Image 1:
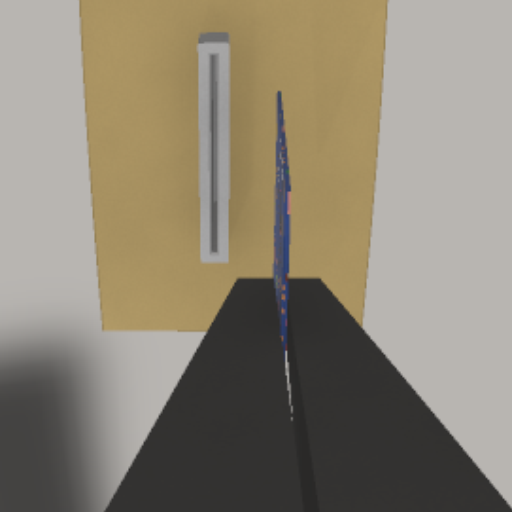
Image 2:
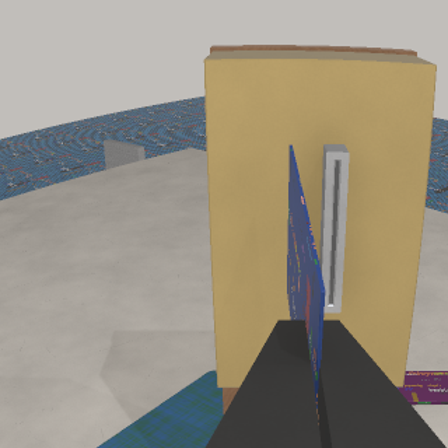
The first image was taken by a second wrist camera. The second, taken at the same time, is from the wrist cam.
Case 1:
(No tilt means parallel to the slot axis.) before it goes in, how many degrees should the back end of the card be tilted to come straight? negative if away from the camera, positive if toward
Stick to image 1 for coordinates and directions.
-6°
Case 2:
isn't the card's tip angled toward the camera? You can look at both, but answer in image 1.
no
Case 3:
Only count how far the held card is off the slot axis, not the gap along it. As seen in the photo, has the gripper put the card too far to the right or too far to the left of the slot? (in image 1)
It has put it too far to the right.
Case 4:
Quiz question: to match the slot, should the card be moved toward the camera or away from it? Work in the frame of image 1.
Toward it
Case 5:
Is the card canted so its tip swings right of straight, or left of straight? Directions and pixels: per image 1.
Right
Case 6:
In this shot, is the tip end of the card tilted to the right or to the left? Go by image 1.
It's tilted to the right.
